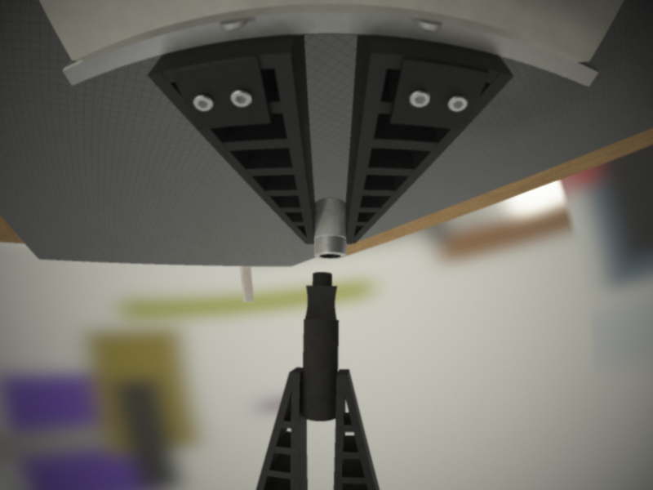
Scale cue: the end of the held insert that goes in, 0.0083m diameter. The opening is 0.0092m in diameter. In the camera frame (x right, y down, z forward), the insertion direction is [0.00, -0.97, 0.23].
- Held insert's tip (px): [322, 273]
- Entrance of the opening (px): [330, 256]
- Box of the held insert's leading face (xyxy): [313, 271, 331, 275]
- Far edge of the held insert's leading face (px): [322, 275]
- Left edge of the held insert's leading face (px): [313, 273]
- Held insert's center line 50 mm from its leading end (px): [320, 390]
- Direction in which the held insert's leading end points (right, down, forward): [0.02, -0.96, 0.26]
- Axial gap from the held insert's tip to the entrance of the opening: 7.0 mm
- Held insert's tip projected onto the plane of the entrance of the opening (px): [322, 257]
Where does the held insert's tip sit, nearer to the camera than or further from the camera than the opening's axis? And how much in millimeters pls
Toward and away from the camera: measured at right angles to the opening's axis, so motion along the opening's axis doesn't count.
Further, 2.4 mm
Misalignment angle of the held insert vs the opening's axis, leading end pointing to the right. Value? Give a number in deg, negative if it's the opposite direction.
+1
